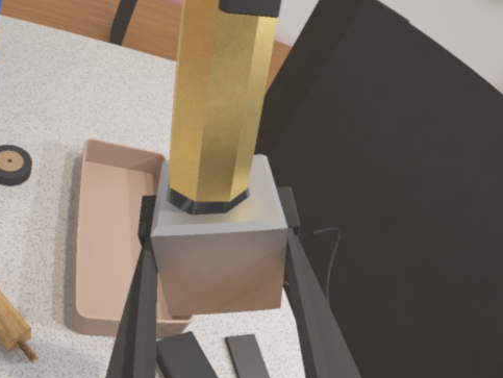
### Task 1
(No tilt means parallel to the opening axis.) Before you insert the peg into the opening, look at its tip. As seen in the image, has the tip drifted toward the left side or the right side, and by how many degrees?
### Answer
The left side, 9.2 degrees

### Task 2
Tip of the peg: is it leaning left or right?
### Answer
Left.

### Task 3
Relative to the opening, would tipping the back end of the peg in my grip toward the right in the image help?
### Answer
No
